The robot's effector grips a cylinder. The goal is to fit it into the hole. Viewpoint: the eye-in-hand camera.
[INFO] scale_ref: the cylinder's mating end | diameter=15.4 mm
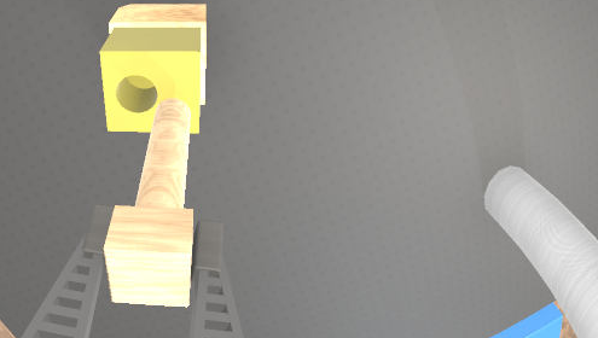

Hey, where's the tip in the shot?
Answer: [173, 114]
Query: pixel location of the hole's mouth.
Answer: [136, 94]
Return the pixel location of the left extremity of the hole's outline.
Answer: [116, 89]
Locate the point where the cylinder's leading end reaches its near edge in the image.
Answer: [176, 98]
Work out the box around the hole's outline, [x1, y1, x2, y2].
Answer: [115, 75, 157, 112]
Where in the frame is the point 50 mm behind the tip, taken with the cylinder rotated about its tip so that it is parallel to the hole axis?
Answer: [162, 185]
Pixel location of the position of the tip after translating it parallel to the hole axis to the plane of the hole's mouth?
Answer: [174, 104]
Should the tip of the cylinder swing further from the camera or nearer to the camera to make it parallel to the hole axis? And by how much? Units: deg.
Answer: 0 deg
